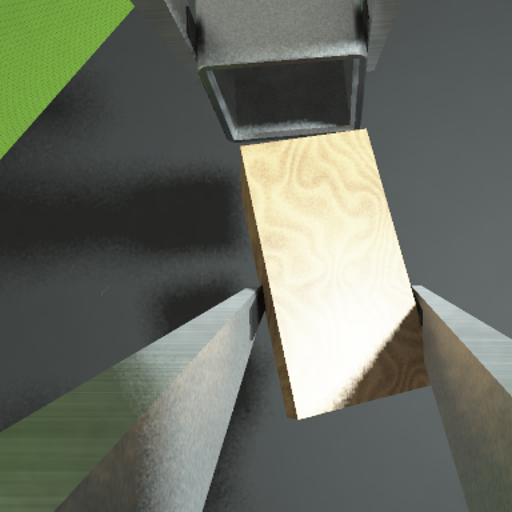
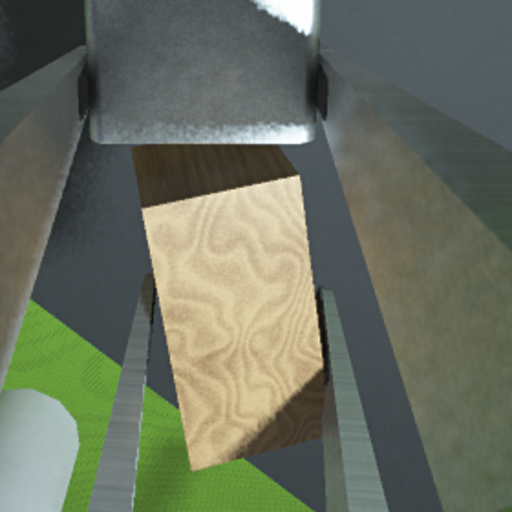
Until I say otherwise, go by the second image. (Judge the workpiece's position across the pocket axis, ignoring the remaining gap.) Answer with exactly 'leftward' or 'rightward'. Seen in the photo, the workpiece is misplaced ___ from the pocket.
rightward

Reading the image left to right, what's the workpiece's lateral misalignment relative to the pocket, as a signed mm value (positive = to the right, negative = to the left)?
+1.2 mm

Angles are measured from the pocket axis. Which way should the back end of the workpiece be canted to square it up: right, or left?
It should be canted left.

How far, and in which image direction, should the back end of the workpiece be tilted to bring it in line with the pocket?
8.4° to the left

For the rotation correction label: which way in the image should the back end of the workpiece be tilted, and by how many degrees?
Left, 8.4°

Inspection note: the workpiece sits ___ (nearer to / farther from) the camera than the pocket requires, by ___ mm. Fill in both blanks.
Farther from, 7.2 mm

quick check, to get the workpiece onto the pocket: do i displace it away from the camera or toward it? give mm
toward the camera, 7.2 mm
